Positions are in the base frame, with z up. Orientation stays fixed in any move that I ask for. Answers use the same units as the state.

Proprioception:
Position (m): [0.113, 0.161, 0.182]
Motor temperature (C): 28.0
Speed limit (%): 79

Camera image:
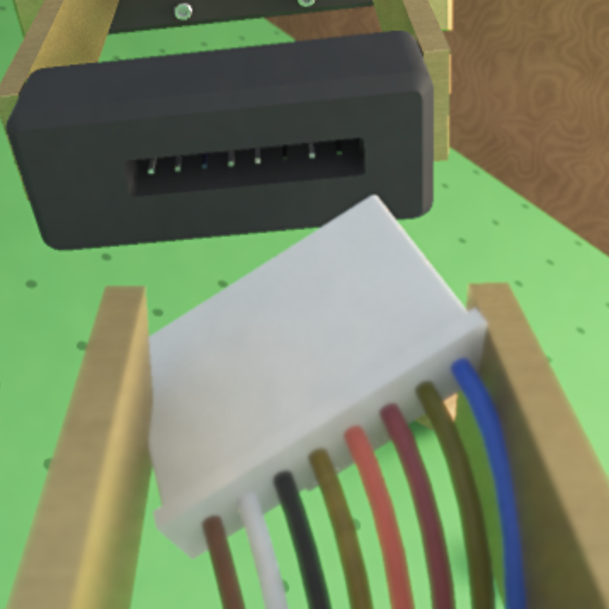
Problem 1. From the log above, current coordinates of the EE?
[0.113, 0.161, 0.182]
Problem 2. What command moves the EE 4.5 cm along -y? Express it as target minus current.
[0.000, -0.045, 0.000]
